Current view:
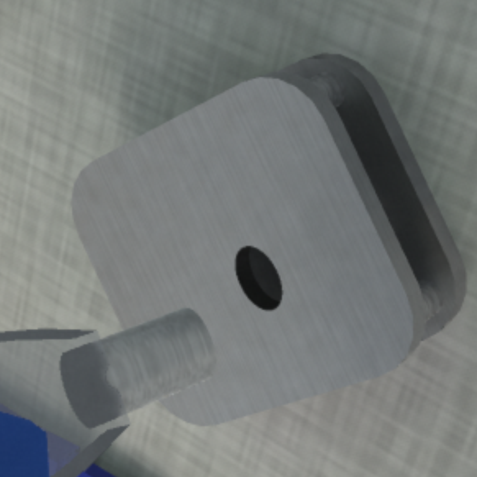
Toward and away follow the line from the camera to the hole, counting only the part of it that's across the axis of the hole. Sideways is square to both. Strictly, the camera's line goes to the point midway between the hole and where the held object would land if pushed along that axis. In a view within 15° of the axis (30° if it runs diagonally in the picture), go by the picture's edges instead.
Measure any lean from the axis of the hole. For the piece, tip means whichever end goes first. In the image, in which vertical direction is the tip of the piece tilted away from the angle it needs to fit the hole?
Down
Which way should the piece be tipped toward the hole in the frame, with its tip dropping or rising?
rising
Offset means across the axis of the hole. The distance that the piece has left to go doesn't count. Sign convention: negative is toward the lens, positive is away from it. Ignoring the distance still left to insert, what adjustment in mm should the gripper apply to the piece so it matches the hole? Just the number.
13.0
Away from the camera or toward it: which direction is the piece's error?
Toward the camera.
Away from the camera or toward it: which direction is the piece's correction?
Away from the camera.
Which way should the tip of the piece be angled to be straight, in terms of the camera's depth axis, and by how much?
Away from the camera, 15°
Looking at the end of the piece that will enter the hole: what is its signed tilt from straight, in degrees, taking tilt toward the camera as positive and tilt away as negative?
15°
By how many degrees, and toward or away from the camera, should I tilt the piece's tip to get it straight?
15 degrees, away from the camera.
